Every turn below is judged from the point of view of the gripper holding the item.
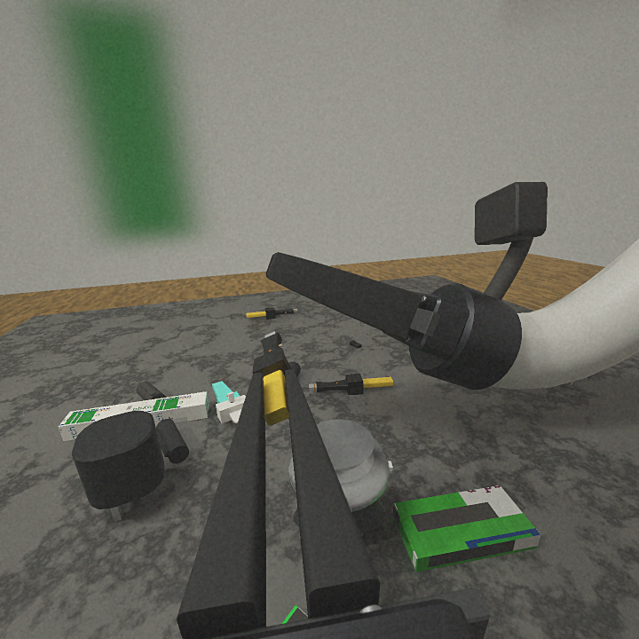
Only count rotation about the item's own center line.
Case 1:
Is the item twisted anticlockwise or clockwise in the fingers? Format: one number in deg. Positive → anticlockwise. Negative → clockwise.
20
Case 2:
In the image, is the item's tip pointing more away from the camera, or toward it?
away
